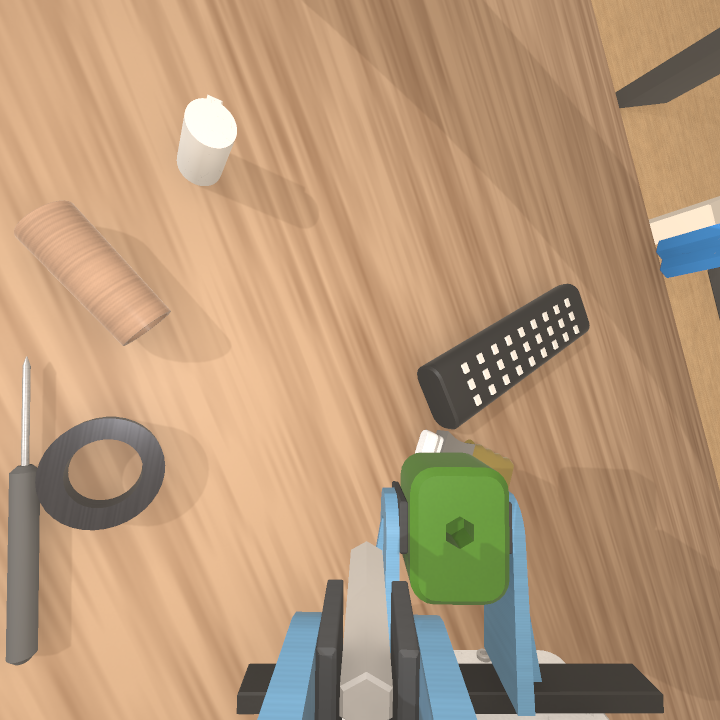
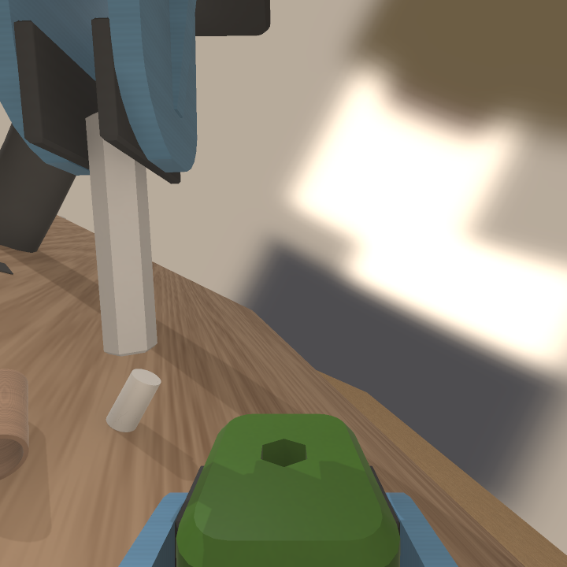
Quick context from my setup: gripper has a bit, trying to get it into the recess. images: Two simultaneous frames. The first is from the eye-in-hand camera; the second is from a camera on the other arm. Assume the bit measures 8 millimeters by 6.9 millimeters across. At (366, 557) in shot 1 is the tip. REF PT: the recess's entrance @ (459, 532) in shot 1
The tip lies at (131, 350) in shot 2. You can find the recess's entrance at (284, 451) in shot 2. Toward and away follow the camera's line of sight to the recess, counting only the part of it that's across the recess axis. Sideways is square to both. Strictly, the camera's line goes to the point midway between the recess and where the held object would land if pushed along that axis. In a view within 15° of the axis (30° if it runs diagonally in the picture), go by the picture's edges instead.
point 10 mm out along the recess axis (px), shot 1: (471, 548)
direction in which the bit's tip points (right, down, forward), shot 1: [0.02, -0.02, 1.00]
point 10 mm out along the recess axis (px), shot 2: (284, 390)
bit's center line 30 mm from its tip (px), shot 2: (118, 163)
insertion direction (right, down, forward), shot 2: [0.00, 1.00, 0.01]
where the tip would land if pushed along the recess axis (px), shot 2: (132, 449)
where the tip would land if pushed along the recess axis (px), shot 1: (364, 529)

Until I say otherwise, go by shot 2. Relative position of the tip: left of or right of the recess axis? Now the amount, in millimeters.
left, 24.3 mm

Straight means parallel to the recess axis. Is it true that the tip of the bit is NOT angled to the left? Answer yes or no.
yes

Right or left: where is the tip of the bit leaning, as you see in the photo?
right

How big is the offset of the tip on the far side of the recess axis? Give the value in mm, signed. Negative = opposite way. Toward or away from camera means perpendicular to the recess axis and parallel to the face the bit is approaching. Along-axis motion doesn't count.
6.5

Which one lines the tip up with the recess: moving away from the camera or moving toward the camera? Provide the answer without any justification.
toward

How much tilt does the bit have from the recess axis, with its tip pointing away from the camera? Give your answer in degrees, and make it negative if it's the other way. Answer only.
4

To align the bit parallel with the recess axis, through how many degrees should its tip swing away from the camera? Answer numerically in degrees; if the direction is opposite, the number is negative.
-4

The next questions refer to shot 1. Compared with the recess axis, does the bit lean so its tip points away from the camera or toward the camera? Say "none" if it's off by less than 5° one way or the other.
none
